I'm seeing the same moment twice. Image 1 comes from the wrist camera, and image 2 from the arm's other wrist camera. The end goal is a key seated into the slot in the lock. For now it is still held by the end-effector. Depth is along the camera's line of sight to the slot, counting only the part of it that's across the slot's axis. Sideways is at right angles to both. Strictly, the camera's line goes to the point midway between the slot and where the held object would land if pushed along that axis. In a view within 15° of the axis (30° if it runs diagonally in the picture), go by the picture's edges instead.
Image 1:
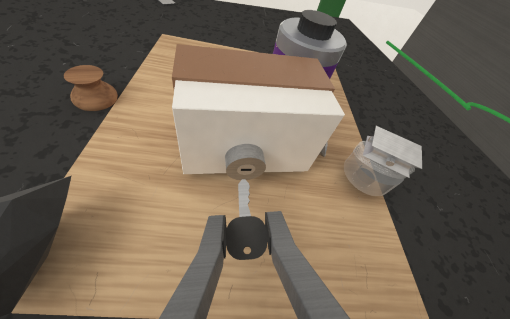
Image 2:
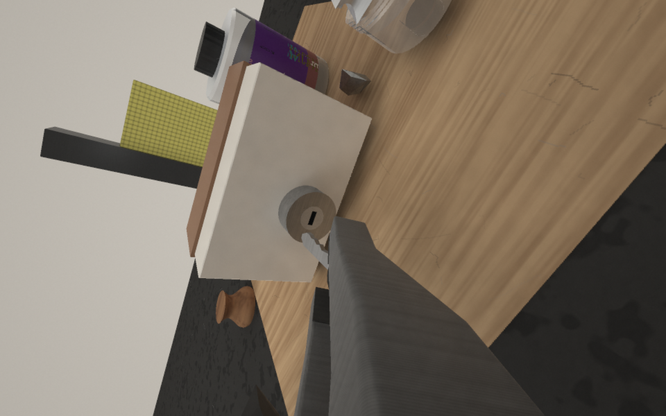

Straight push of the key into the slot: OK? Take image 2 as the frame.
No. Swing the key's rear end 8.1° closer to the camera, pivoting on its tip. Turn it 9.3° clockwise, as seen from its rear end. Shift the key 8.9 mm up in the image and 6.2 mm farther from the camera. Then slide it straight in.
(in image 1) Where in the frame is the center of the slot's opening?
[246, 169]
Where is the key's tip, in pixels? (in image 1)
[243, 180]
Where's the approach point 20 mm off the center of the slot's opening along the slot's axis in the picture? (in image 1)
[249, 195]
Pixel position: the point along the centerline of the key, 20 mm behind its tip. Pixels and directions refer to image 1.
[245, 212]
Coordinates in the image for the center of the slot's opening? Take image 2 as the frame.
[312, 218]
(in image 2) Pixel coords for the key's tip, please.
[303, 235]
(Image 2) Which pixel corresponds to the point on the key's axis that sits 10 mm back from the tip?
[315, 246]
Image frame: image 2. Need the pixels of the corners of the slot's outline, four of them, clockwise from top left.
[312, 210], [316, 211], [312, 225], [307, 224]
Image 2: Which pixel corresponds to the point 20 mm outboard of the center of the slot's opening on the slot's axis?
[330, 234]
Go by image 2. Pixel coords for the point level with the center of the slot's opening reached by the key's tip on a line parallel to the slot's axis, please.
[292, 223]
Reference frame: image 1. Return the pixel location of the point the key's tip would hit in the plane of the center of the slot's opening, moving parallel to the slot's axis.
[241, 161]
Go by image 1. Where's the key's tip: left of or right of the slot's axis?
Left
